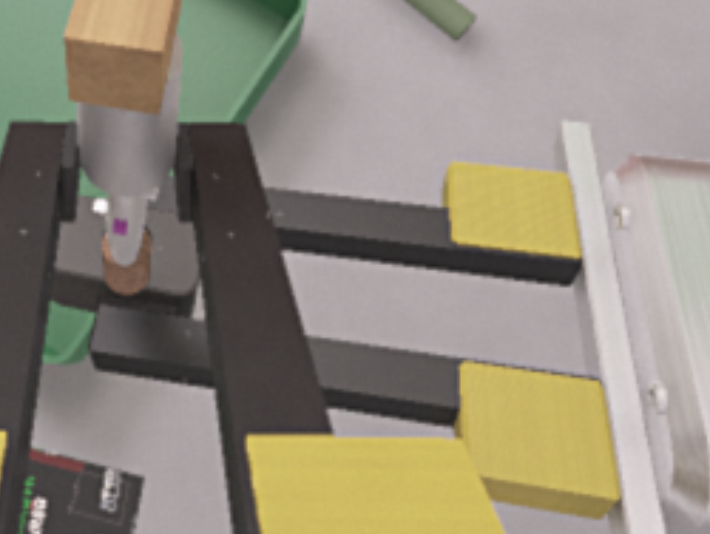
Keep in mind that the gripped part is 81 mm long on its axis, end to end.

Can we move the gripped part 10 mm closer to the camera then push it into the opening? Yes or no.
No. That move goes the wrong way. Shift the gripped part 10 mm farther from the camera. Then slide it straight in.
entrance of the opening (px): (127, 241)
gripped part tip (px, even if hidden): (126, 272)
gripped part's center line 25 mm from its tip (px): (127, 205)
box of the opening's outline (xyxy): [102, 218, 152, 265]
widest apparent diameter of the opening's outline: 51 px
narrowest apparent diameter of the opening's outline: 47 px
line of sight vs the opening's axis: 28°
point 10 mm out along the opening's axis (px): (128, 216)
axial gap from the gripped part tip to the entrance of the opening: 6 mm
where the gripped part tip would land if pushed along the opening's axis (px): (126, 286)
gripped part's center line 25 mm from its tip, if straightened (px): (130, 205)
